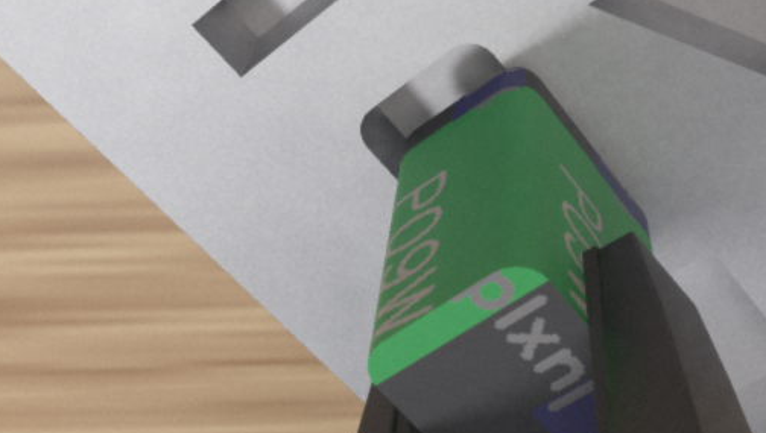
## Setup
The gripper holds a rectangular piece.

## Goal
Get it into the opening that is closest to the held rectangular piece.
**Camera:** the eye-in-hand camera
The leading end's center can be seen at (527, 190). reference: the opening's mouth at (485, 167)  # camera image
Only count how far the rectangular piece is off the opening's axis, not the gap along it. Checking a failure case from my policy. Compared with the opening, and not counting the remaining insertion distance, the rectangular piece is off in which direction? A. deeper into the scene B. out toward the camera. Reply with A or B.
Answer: A

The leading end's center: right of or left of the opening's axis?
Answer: Right

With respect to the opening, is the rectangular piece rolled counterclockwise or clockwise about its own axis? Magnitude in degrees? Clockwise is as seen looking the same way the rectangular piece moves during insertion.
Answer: Clockwise, 1 degree

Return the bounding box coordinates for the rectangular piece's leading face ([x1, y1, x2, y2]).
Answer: [390, 55, 658, 308]

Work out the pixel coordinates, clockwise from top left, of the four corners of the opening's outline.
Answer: (347, 126), (474, 31), (619, 207), (495, 287)

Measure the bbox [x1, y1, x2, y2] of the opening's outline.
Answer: [347, 31, 619, 287]

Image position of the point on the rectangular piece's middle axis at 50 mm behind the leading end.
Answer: (531, 370)

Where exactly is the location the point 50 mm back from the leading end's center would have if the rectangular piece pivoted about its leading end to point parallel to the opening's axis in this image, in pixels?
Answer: (534, 371)

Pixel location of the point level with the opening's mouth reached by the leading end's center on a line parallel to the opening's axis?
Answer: (527, 182)

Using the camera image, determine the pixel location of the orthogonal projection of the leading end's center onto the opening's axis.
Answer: (485, 175)
